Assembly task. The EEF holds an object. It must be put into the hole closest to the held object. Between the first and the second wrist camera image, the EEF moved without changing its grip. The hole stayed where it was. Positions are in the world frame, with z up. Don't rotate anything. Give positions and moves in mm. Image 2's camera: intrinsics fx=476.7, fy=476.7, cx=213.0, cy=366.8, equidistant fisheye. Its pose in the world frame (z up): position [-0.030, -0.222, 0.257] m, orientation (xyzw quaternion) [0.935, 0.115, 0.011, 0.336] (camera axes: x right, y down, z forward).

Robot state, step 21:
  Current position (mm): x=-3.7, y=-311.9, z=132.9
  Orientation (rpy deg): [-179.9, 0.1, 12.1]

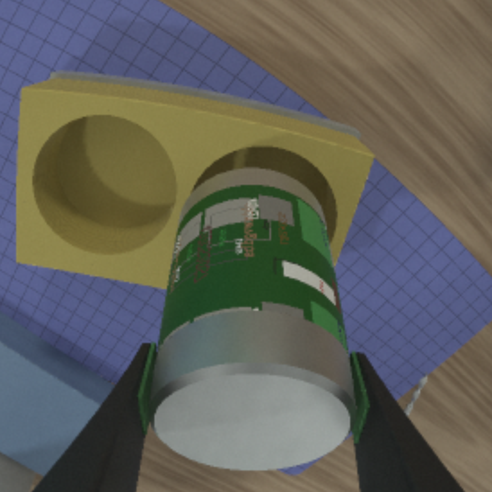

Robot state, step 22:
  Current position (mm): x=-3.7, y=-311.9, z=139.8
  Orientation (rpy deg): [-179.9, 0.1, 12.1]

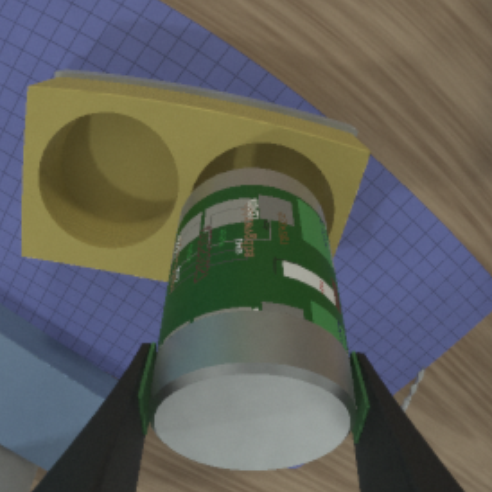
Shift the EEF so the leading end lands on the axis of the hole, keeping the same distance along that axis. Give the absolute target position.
x=0.6, y=-310.1, z=139.8

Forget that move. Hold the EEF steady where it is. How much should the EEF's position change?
x=0.0, y=0.0, z=0.0

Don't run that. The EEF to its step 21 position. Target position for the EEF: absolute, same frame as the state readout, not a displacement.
x=-3.7, y=-311.9, z=132.9
